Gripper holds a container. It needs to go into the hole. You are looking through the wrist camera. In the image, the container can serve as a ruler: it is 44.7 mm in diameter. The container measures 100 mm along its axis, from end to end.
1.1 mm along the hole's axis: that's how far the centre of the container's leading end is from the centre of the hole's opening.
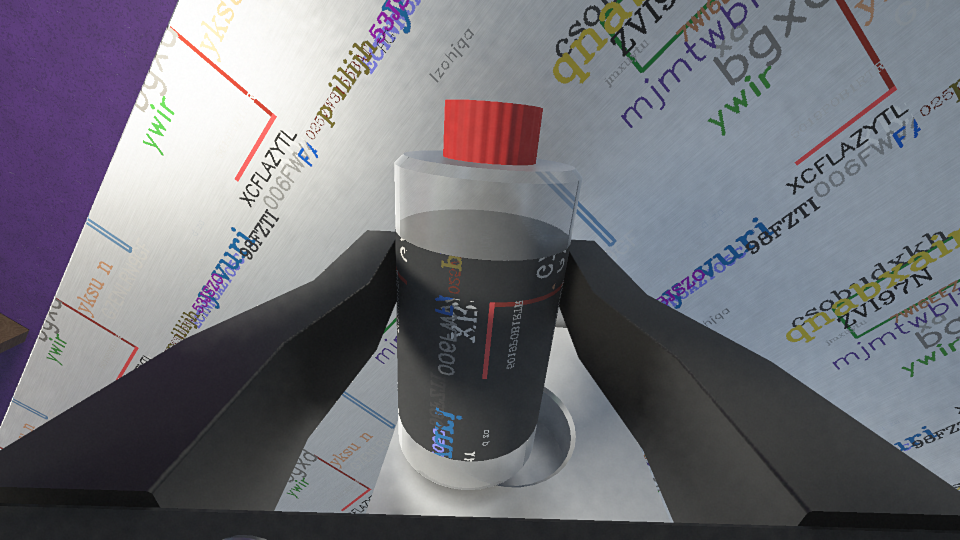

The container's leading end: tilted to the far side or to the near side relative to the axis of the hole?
near side
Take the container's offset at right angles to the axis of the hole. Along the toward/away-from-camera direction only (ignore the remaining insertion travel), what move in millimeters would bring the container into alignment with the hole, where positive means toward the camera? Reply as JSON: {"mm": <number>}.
{"mm": -6.9}
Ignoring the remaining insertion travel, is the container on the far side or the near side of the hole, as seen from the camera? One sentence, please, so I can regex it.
It is on the near side.
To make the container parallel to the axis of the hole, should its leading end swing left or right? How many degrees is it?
right, 1°
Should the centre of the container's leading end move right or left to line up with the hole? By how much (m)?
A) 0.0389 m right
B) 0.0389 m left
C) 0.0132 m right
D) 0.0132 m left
C
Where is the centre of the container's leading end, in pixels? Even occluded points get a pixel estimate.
(466, 430)
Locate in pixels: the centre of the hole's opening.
(505, 420)
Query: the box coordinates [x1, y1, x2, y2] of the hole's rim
[441, 375, 571, 482]
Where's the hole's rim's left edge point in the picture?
(442, 413)
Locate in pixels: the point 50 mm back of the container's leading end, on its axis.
(477, 298)
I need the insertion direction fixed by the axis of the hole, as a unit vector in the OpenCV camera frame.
[-0.05, 0.91, 0.42]
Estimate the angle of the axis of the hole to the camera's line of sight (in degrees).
43°
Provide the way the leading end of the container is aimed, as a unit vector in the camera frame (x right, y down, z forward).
[-0.08, 0.92, 0.38]
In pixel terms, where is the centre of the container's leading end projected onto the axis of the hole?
(506, 418)
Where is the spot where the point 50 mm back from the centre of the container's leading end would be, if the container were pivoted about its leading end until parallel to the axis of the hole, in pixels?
(472, 300)
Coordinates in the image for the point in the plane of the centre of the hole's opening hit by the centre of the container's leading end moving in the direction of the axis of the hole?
(466, 432)
